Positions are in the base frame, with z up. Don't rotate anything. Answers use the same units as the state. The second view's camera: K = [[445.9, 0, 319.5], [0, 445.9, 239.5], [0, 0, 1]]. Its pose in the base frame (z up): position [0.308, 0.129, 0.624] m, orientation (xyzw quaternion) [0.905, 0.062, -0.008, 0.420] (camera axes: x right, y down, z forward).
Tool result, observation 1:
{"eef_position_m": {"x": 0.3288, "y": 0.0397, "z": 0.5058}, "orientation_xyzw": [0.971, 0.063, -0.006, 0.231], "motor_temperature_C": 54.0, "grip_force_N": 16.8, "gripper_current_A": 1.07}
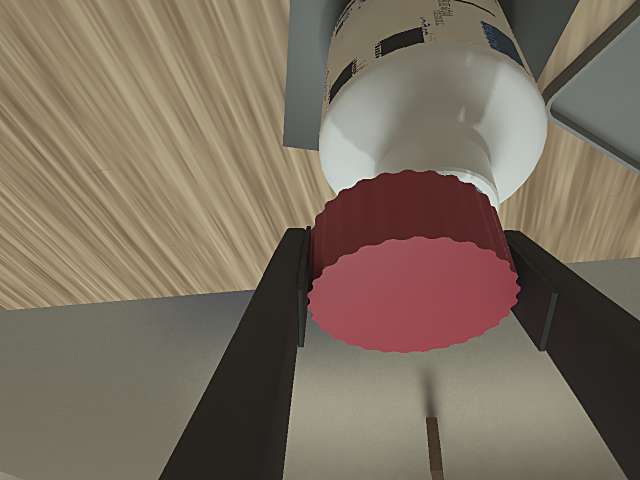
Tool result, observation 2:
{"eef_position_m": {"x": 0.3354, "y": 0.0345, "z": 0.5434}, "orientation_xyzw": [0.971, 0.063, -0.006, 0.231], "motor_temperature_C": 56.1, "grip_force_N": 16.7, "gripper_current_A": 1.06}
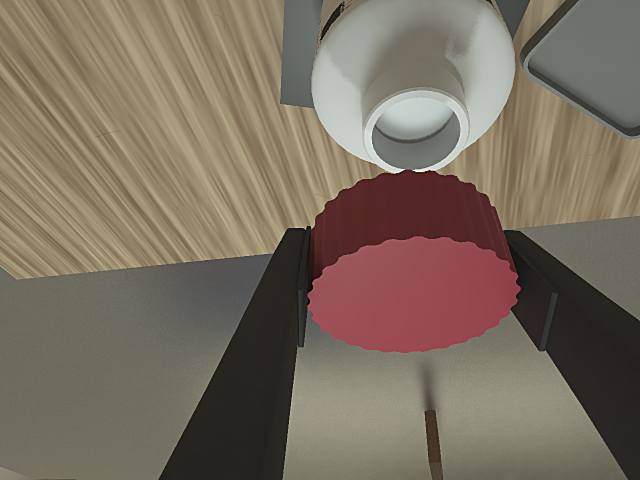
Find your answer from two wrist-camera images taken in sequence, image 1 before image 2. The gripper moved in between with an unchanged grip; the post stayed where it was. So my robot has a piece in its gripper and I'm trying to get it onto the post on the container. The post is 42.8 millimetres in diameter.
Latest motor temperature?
56.1 C
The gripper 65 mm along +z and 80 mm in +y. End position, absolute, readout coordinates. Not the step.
{"x": 0.3354, "y": 0.1145, "z": 0.6084}
